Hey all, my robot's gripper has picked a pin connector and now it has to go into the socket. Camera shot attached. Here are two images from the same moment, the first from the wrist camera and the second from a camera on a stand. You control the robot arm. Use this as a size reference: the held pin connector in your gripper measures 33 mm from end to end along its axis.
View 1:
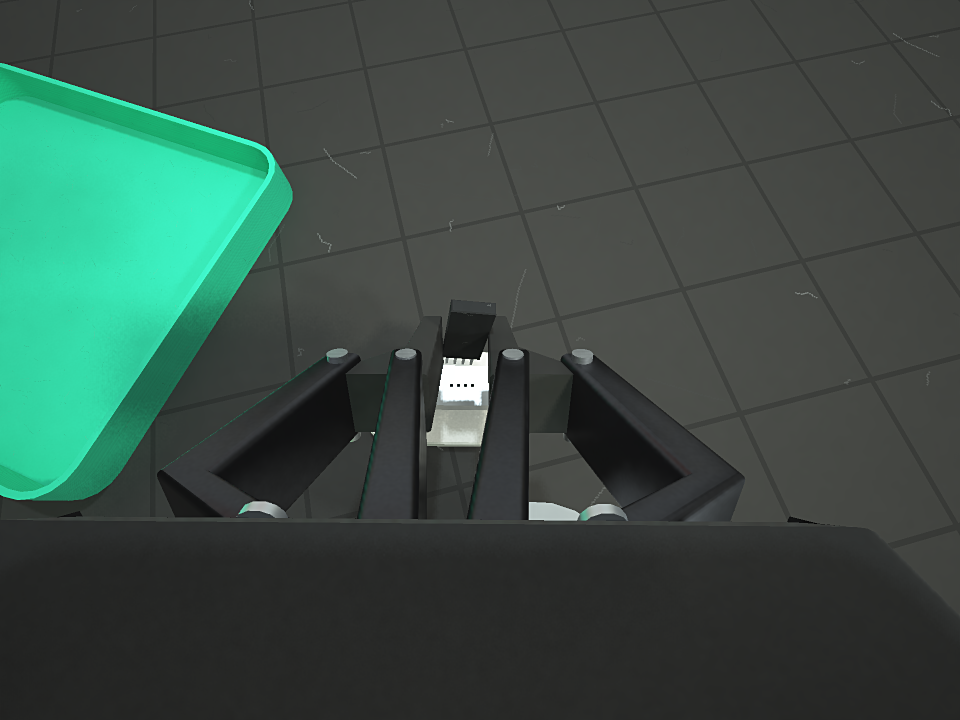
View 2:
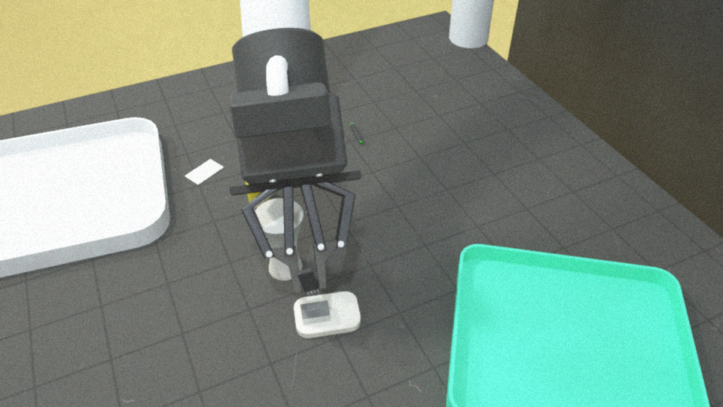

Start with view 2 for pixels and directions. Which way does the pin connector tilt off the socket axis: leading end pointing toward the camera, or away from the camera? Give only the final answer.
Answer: away
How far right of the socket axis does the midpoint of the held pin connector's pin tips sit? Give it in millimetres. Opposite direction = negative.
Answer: +0.1
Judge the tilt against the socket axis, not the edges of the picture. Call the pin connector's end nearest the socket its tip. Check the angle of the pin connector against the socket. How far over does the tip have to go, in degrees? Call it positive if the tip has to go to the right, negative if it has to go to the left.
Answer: -9°
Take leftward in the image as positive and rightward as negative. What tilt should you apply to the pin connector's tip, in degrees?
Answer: 9°
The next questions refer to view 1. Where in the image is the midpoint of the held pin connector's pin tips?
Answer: [458, 363]
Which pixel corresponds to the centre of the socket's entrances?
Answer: [461, 385]
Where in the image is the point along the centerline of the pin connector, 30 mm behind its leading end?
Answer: [472, 312]
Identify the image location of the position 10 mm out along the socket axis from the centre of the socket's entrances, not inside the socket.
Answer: [460, 377]
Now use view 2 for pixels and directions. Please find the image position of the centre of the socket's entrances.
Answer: [315, 309]
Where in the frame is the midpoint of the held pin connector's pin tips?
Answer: [313, 292]
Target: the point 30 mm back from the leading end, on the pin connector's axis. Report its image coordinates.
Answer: [305, 273]
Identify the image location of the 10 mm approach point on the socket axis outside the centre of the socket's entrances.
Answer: [314, 302]
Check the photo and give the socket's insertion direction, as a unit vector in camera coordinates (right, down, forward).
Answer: [0.01, 0.72, 0.70]
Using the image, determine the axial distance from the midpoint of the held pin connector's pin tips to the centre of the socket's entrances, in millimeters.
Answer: 23.0 mm
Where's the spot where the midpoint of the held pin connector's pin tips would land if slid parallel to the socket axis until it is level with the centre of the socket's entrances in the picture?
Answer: [315, 310]
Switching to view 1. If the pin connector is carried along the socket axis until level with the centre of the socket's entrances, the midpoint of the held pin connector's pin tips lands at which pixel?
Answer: [461, 383]
